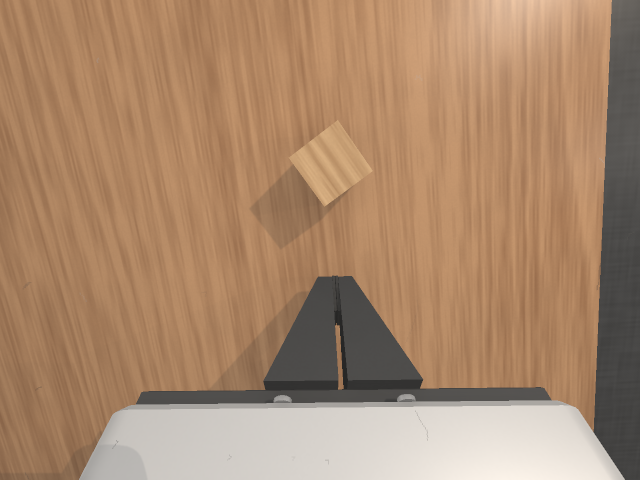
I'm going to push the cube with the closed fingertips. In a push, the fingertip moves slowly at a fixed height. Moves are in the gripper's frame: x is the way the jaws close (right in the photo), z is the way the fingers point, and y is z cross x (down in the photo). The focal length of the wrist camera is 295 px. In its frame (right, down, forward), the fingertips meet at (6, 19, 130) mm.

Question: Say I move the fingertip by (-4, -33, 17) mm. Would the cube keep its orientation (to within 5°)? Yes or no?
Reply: No
